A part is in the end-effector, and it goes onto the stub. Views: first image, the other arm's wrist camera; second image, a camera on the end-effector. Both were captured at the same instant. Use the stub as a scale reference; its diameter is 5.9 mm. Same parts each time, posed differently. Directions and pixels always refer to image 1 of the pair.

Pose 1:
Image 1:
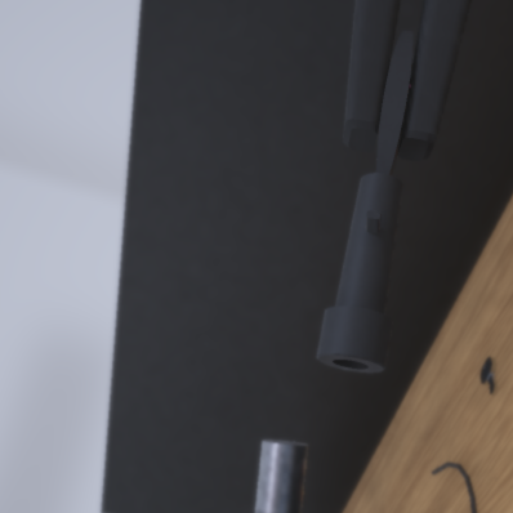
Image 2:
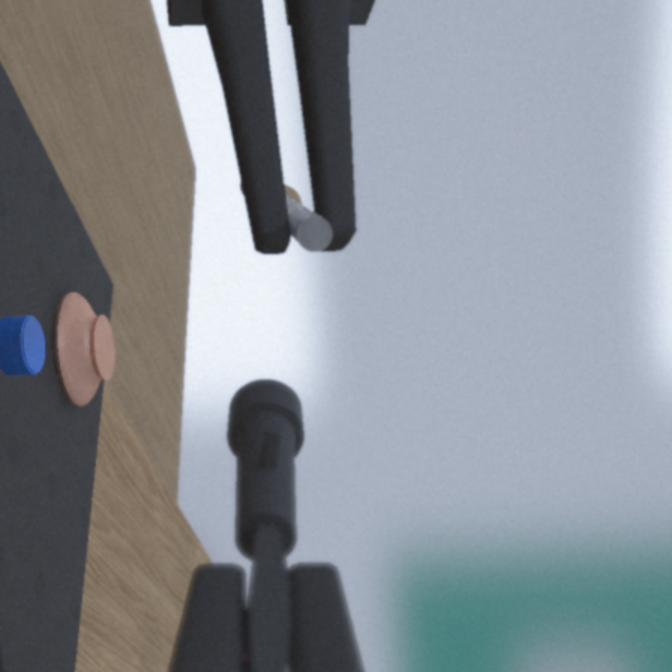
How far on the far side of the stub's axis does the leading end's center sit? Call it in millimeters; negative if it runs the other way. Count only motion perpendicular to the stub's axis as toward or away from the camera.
26.8
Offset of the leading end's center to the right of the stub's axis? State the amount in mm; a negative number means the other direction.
8.3

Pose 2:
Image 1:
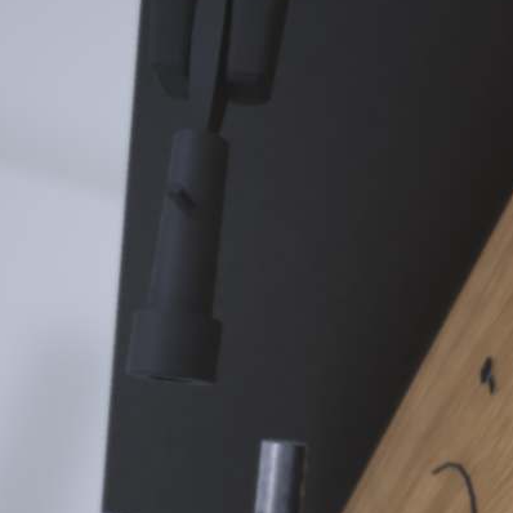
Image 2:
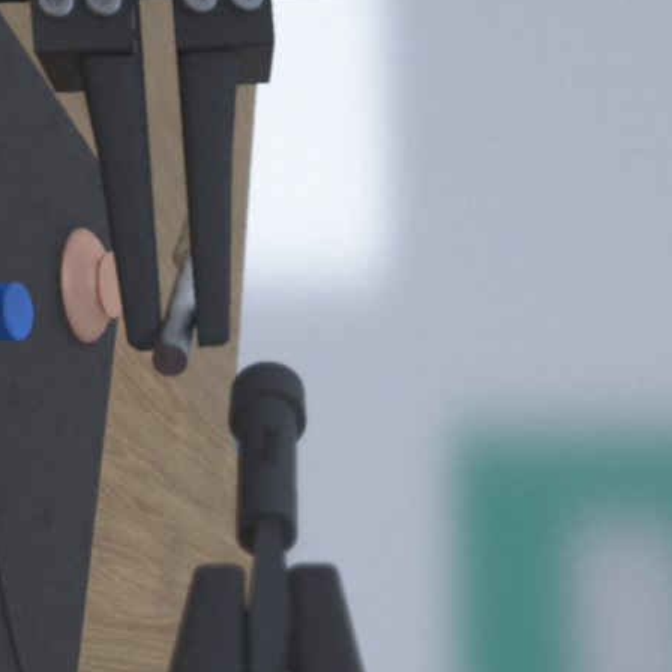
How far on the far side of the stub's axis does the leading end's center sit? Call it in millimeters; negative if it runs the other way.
4.3
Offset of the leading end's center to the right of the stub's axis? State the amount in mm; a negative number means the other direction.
-15.6

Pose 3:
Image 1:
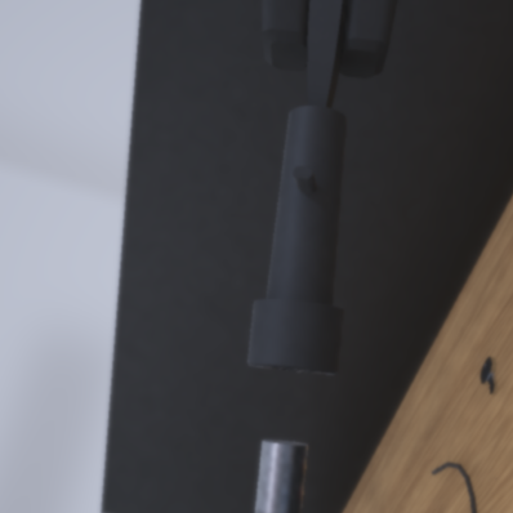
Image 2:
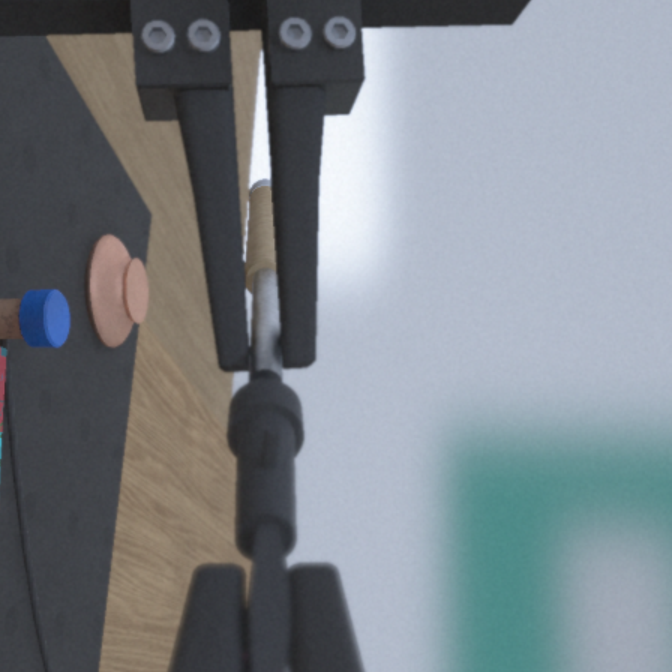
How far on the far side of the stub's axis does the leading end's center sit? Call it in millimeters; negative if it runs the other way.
0.0
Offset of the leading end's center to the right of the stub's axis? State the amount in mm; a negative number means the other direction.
0.0

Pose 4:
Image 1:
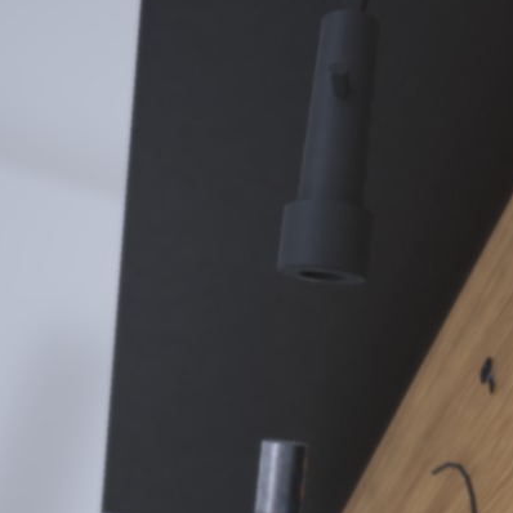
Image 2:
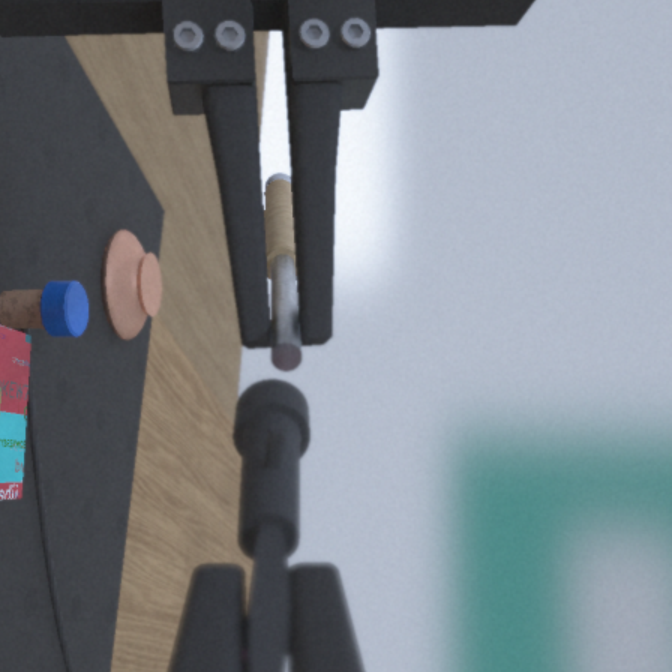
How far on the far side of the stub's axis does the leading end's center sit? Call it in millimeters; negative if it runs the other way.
-0.5
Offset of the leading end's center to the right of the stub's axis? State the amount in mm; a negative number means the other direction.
2.6

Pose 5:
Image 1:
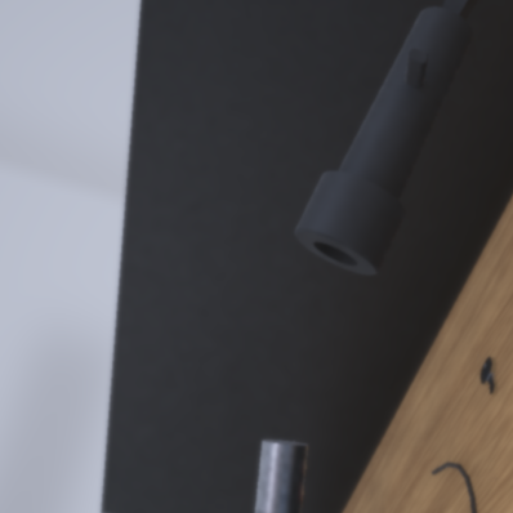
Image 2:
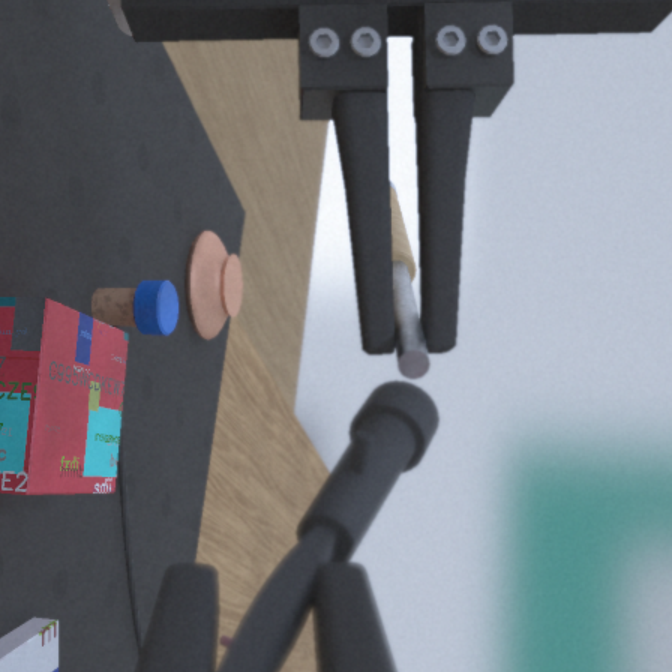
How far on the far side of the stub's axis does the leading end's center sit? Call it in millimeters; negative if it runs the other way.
-2.8
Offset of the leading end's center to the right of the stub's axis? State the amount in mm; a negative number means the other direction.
4.0
